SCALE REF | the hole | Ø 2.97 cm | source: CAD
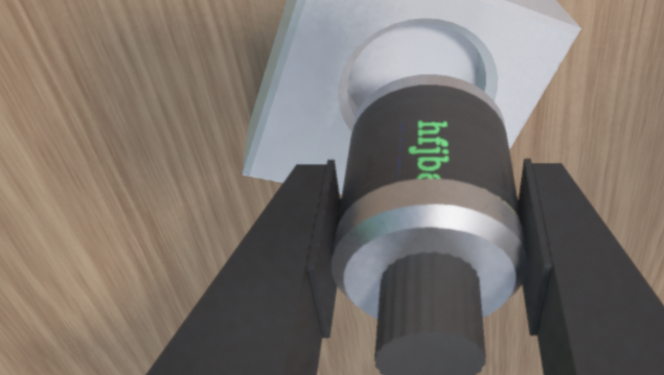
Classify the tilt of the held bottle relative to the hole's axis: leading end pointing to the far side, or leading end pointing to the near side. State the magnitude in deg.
2° to the near side
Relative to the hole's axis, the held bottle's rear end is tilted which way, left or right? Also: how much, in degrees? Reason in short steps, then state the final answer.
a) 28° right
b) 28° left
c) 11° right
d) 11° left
Leading end at [429, 130]
30 mm back along its center line: [429, 259]
If it were straight, that would be at [465, 247]
The difference has a component of 37.9 px left
At about 6.73 px/mm, that's 37.9 / 6.73 = 5.6 mm
Its rear end leans asin(5.6 / 30) = 11° that way, so its leading end points right
Answer: d
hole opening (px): [419, 93]
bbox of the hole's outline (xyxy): [348, 28, 488, 149]
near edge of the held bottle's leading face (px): [412, 78]
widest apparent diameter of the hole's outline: 142 px
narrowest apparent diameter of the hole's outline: 119 px
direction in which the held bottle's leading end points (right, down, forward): [-0.02, -0.64, 0.76]
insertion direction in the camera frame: [-0.20, -0.58, 0.79]
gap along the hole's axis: 13.5 mm
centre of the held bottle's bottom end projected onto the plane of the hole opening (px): [417, 93]
